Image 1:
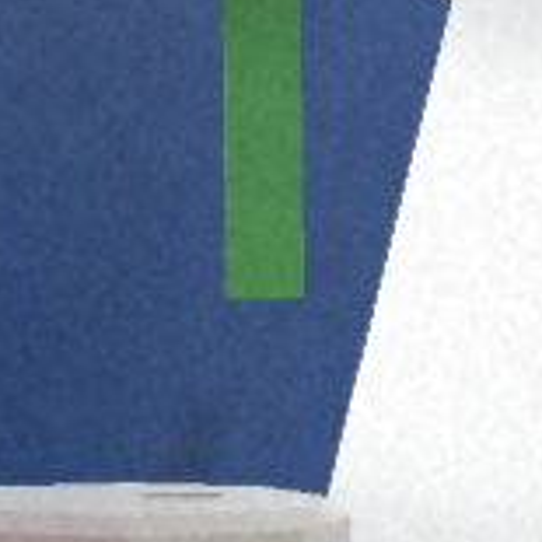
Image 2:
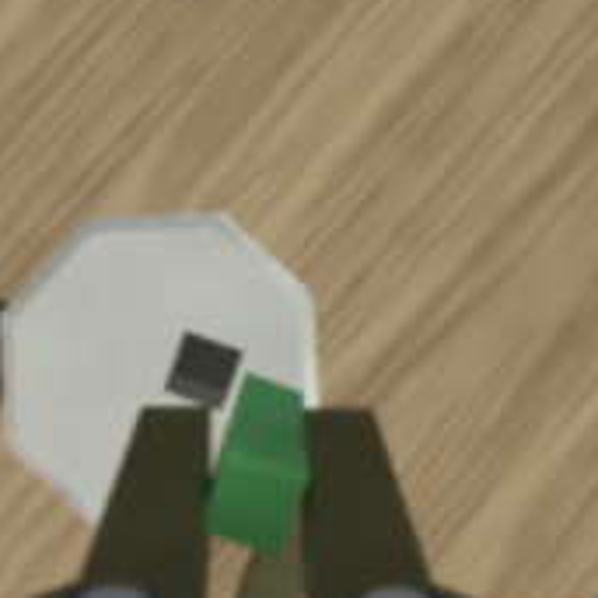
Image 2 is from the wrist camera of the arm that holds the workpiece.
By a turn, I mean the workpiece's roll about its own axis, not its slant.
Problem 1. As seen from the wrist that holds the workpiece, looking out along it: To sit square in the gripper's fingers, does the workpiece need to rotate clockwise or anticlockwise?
Anticlockwise
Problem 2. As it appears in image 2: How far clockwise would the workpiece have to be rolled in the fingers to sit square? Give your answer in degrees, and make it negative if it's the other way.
-19
